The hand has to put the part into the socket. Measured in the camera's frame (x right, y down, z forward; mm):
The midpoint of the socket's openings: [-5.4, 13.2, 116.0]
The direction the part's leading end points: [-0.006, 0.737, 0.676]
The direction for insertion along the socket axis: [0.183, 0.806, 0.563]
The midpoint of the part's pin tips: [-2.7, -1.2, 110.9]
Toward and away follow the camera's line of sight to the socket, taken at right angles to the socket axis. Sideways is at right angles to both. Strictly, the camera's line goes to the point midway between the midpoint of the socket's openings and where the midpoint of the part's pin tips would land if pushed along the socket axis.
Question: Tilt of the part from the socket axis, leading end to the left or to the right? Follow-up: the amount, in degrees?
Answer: Left, 9°
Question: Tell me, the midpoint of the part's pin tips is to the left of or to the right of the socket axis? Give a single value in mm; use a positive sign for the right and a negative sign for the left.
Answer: 6
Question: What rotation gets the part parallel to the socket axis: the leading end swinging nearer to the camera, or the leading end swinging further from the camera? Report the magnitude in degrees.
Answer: Nearer, 10°
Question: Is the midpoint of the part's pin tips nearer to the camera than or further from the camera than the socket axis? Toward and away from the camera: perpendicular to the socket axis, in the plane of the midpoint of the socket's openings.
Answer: Further
